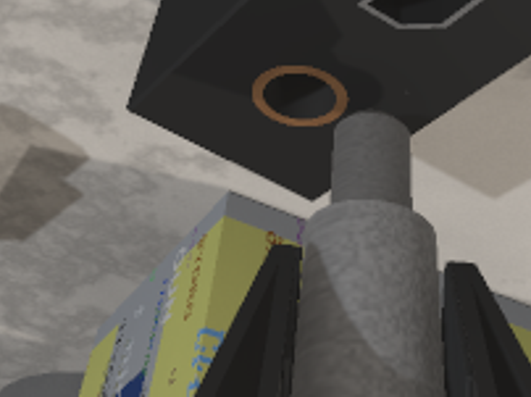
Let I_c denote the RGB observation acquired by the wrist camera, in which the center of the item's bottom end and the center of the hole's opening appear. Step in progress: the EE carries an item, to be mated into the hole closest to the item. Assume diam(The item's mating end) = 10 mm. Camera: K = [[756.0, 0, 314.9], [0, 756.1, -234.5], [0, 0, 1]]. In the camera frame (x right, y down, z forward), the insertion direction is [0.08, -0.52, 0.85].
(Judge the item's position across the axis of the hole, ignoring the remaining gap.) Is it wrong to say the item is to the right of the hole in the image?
No
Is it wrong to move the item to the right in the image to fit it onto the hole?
Yes
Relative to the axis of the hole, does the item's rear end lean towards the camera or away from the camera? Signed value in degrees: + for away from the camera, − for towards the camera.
0.3
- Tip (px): [372, 125]
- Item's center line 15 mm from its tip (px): [370, 244]
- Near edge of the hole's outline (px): [300, 72]
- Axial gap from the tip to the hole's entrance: 4.0 mm
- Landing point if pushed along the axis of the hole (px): [372, 99]
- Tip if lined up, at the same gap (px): [296, 122]
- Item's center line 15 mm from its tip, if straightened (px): [370, 244]
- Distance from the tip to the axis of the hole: 10.2 mm
